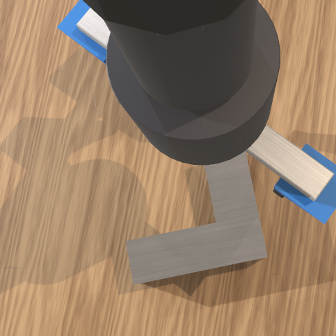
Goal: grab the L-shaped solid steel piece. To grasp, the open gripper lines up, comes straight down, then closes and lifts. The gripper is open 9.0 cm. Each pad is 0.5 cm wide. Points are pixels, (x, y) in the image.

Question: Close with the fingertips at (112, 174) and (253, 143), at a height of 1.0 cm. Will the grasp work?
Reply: No
